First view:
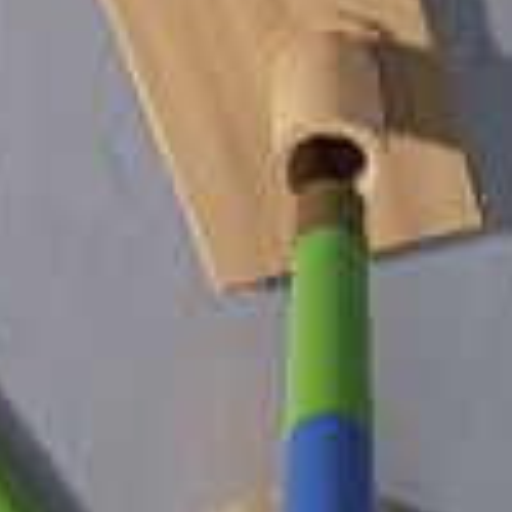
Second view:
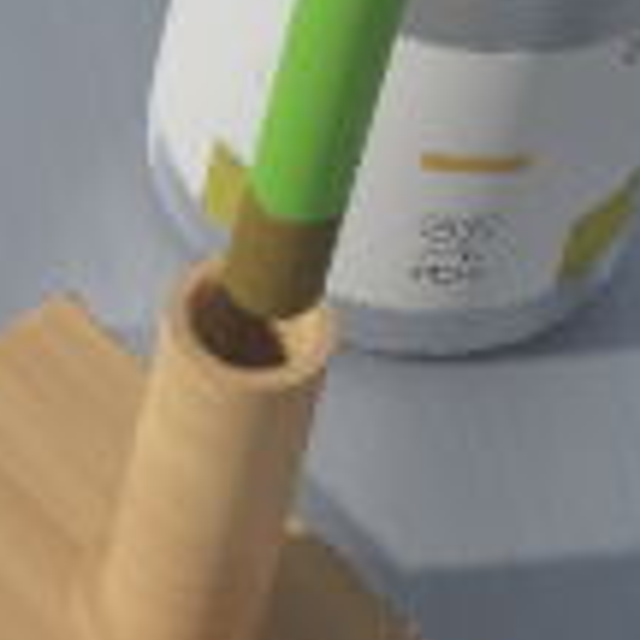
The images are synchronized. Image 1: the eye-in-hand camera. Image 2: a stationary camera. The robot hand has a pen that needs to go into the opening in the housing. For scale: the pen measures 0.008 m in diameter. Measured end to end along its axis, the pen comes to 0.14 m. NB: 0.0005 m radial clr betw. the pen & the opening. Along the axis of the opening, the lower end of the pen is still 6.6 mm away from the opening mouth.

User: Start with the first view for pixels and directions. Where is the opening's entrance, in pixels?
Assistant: (331, 171)

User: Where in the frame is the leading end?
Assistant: (330, 205)

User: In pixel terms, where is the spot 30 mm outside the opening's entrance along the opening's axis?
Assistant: (337, 275)

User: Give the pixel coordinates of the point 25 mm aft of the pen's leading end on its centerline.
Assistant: (330, 307)

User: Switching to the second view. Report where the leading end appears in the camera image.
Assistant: (271, 285)

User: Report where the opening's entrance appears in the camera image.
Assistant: (251, 319)

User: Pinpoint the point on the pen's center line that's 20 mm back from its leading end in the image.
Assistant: (313, 133)

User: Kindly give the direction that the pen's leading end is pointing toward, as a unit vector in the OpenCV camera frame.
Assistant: [-0.09, 0.68, 0.72]

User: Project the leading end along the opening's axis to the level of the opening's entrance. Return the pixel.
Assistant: (258, 337)

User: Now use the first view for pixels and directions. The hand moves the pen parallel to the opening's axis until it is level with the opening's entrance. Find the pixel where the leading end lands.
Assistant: (329, 185)

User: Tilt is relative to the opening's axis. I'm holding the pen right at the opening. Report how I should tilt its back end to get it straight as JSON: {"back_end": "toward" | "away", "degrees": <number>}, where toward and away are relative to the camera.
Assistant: {"back_end": "toward", "degrees": 2.7}

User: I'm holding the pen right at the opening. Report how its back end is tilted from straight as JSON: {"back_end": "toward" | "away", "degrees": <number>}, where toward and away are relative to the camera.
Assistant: {"back_end": "away", "degrees": 2.7}

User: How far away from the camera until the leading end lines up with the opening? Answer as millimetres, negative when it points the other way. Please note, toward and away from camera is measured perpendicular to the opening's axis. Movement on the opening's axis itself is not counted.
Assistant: -1.7

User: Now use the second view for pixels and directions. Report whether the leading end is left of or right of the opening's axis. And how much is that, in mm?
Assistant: 0.9 mm right

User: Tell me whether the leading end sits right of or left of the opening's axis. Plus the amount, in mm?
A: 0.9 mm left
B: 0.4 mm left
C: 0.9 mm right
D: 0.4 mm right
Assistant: C
